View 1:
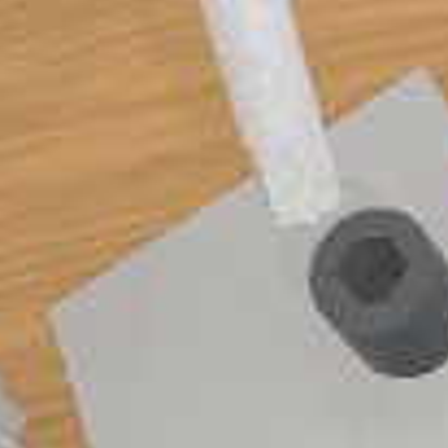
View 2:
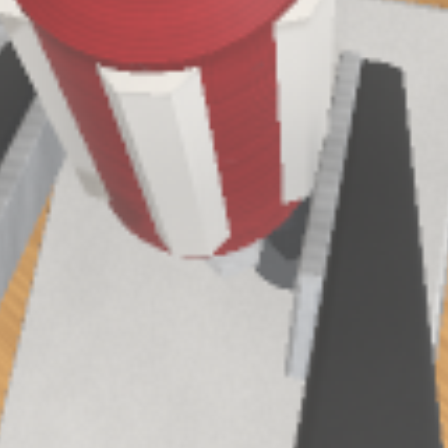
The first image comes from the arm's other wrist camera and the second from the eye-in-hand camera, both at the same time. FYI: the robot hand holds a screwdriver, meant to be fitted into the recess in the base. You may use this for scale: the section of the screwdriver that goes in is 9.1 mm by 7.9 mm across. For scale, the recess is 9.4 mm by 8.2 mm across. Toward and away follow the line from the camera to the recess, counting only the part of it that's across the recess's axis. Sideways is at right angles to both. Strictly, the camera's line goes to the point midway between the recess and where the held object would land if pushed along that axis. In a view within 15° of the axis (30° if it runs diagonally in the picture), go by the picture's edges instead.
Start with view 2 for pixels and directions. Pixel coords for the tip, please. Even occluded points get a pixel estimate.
(231, 240)
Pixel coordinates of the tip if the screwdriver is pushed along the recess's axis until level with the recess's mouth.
(284, 224)
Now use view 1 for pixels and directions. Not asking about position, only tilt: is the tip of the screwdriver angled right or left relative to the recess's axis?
Left
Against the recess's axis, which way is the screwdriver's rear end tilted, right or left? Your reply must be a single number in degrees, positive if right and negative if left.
+20
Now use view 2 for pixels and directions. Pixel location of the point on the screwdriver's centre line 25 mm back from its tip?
(222, 192)
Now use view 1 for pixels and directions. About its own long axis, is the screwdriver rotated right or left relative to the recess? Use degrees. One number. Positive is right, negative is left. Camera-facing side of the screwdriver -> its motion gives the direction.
+4
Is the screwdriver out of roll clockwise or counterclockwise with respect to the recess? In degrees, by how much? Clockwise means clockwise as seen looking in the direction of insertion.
4 degrees counterclockwise
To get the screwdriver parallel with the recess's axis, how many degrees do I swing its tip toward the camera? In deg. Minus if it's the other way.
-19
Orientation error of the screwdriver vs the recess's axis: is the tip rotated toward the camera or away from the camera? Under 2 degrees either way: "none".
Toward
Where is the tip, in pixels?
(304, 207)
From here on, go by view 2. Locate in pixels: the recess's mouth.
(294, 224)
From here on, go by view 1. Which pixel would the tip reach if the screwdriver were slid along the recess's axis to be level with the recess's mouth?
(362, 278)
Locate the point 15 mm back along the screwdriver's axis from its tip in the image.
(270, 90)
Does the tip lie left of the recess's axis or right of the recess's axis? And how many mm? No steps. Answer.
1.5 mm left
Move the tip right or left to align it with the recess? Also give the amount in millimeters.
1.5 mm right
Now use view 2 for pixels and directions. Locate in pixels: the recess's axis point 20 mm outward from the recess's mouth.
(233, 242)
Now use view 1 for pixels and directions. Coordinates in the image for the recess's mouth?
(370, 269)
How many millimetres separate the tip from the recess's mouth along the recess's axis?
17.4 mm
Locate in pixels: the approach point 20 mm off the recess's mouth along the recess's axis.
(304, 186)
